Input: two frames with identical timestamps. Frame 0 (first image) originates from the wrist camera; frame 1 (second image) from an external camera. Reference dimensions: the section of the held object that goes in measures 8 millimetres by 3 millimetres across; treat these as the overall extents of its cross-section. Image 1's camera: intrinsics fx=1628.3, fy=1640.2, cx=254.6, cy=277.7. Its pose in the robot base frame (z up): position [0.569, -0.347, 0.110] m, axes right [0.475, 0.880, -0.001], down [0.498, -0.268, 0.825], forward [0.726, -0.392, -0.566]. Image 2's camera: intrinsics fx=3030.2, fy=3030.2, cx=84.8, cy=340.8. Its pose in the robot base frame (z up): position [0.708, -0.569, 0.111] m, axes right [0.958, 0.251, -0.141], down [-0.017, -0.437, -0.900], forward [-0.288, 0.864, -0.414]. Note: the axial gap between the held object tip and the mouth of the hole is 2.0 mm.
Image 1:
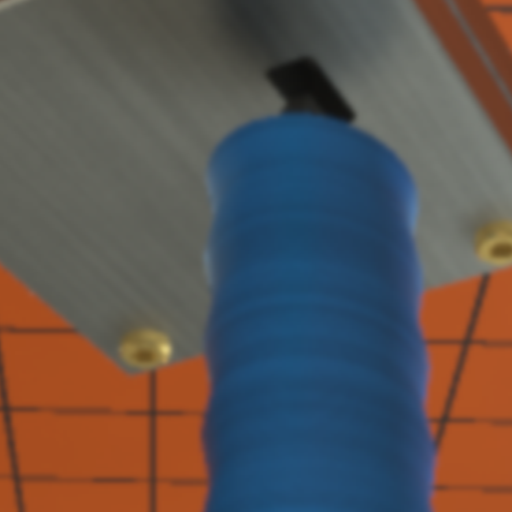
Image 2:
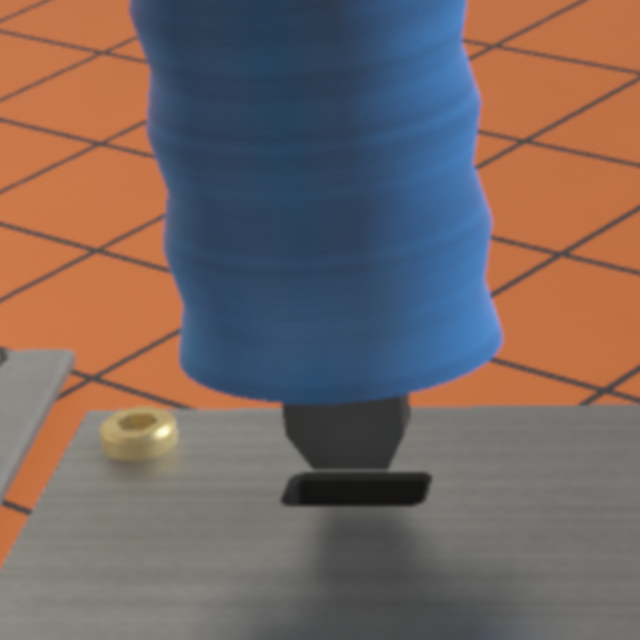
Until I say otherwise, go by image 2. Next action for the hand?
It's lined up and straight, so slide it straight in.
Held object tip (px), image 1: (311, 113)
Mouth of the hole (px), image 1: (311, 96)
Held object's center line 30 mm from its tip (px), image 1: (318, 415)
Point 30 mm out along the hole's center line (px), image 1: (318, 392)
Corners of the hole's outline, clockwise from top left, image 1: (266, 72), (309, 57), (355, 118), (313, 132)
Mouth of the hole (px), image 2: (356, 489)
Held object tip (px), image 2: (352, 463)
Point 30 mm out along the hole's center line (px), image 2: (307, 69)
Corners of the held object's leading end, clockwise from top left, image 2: (318, 457), (392, 456), (388, 470), (312, 470)
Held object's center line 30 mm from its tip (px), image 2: (302, 39)
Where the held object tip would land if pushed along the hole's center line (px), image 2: (355, 489)
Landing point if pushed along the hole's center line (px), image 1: (310, 96)
